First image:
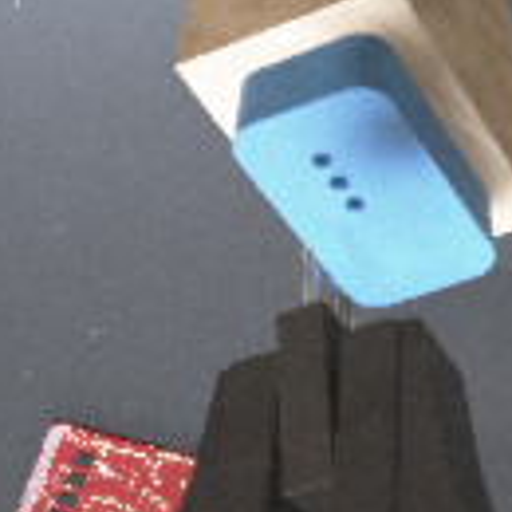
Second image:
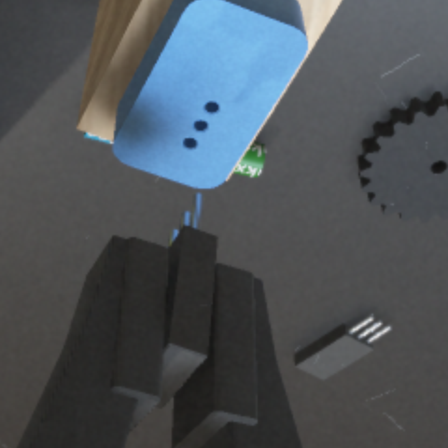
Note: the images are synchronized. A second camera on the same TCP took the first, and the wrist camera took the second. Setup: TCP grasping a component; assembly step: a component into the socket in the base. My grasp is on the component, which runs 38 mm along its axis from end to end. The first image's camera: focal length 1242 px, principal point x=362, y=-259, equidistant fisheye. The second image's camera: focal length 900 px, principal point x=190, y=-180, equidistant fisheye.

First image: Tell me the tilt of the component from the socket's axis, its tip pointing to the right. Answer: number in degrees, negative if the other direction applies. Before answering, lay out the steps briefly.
Tip at x=326, y=276
20 mm back along its center line: x=334, y=397
If it were straight, that would be at x=321, y=400
The difference has a component of 13.0 px to the right
At about 8.56 px/mm, that's 13.0 / 8.56 = 1.5 mm
Its tail end leans asin(1.5 / 20) = 4° that way, so its tip points to the left
=> -4
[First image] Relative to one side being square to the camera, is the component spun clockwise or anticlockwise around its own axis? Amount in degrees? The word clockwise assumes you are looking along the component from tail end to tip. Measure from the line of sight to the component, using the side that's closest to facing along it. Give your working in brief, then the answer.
Across its tip, its midline runs from x=319, y=278 to x=332, y=274
Square to the camera, that would run from x=319, y=277 to x=333, y=276
So it's rolled about 25° anticlockwise
=> anticlockwise, 25°
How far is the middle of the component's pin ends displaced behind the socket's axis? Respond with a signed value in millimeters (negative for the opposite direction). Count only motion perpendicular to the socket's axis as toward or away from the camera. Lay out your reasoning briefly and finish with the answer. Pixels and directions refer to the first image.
The first image: tip at x=326, y=276, socket at x=339, y=183
The second image: tip at x=186, y=215, socket at x=200, y=126
Let g be the gap along the axis, d the offset away from the first image's camera, and s the offset to the right in the first image
s ≈ -1.4 mm
In the first image it looks 12.3 mm out along the axis: 0.71 g + 0.7 d = 12.3
In the second image it looks 16.4 mm out along the axis: 0.63 g - 0.45 d - 0.62 s = 16.4
Solving: g = 21.6 mm, d = -4.3 mm
=> -4.3
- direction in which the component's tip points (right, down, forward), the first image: [-0.07, -0.39, 0.92]
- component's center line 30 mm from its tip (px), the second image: x=170, y=341
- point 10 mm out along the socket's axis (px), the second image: x=200, y=159
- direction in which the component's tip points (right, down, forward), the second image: [0.08, -0.30, 0.95]
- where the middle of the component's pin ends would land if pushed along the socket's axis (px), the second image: x=187, y=140
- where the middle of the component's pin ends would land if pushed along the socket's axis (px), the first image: x=330, y=163
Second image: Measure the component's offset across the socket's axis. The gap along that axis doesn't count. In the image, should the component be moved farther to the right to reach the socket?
Yes
